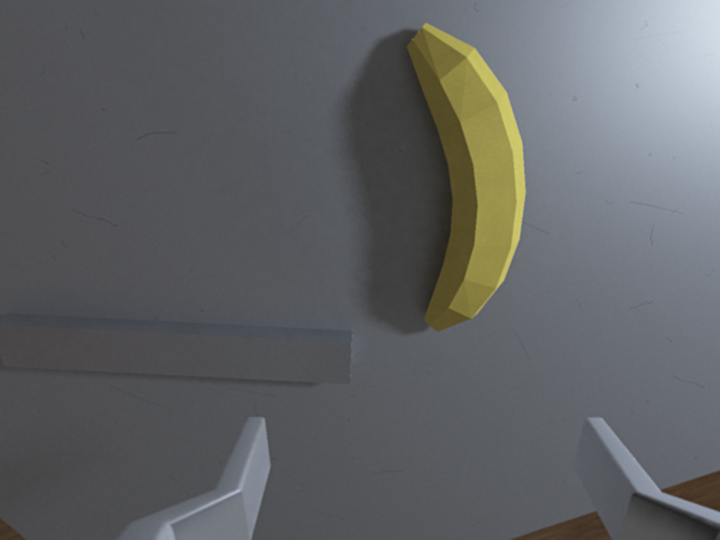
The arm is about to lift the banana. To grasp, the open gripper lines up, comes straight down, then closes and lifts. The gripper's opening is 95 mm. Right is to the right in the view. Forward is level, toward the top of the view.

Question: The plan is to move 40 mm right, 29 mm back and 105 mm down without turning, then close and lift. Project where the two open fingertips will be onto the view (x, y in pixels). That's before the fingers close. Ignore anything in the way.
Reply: (383, 342) and (557, 341)

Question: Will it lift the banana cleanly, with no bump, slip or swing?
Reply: No
